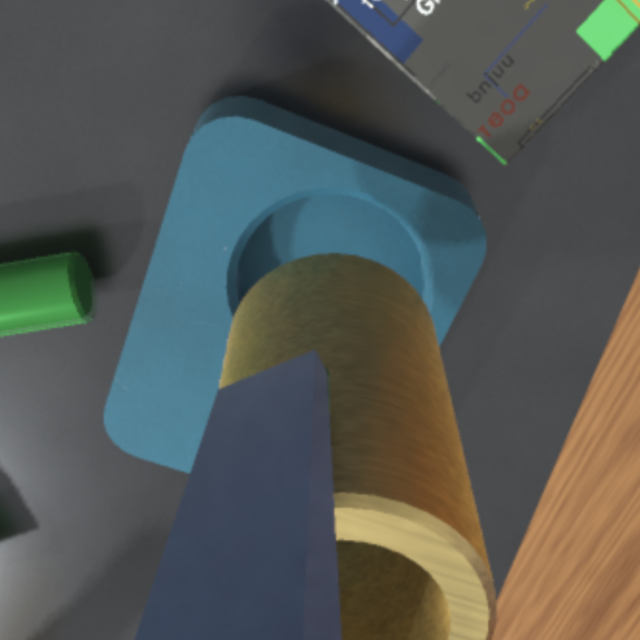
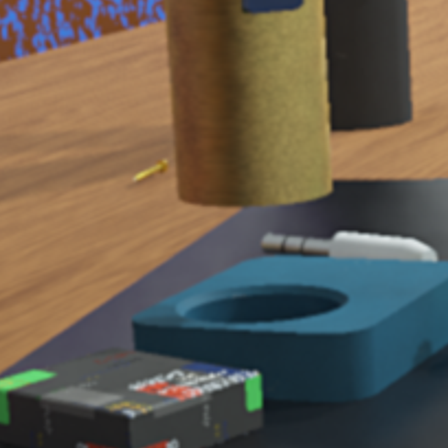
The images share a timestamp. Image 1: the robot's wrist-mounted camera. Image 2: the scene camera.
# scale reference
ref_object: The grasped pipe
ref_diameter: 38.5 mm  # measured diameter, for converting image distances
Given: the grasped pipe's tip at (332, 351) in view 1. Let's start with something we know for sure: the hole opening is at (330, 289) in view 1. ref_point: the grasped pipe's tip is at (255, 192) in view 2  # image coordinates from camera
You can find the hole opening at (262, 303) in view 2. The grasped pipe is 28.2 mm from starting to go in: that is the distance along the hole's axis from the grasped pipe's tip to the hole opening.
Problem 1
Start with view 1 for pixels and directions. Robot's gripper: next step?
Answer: It's lined up and straight, so guide it straight in.
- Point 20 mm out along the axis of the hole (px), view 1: (331, 331)
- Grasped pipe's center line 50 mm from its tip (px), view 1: (335, 515)
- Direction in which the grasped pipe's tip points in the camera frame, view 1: [0.00, -0.54, 0.84]
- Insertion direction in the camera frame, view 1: [0.00, -0.54, 0.84]
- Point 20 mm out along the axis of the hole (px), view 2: (257, 225)
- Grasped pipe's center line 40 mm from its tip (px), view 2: (245, 30)
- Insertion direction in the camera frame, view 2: [0.05, 0.96, 0.26]
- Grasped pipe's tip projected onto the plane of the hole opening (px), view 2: (261, 303)
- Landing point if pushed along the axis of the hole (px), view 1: (331, 289)
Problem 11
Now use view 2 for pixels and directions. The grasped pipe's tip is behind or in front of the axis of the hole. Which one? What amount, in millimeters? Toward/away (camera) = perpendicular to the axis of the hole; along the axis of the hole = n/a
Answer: 0 mm
